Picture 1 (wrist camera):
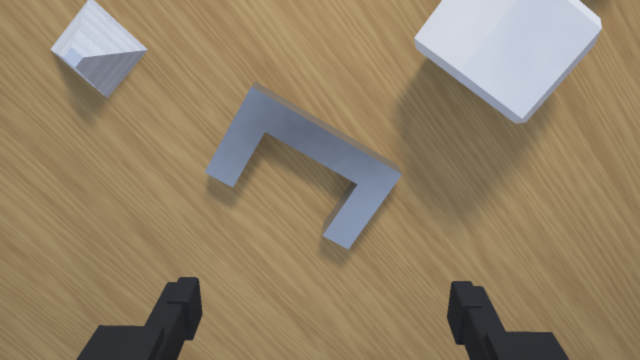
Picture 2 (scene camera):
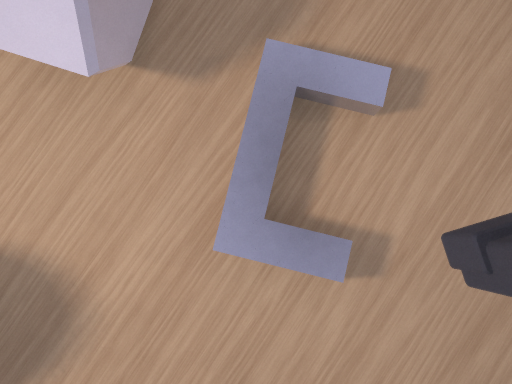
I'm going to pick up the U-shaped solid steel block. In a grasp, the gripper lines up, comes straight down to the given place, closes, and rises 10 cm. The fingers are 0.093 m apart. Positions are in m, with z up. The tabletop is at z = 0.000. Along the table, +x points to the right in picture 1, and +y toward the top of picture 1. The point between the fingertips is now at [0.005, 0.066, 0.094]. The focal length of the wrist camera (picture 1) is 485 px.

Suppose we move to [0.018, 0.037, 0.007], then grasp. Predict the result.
A finger catches its edge, and pushes it aside.

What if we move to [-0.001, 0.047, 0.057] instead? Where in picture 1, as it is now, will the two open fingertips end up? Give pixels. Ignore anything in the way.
[209, 284] and [411, 287]

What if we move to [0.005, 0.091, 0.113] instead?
[179, 269] and [470, 273]

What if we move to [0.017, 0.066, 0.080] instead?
[237, 277] and [468, 280]

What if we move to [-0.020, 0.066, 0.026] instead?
[184, 215] and [367, 218]

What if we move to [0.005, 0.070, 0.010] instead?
[238, 195] and [413, 197]

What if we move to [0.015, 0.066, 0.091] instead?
[227, 293] and [472, 296]
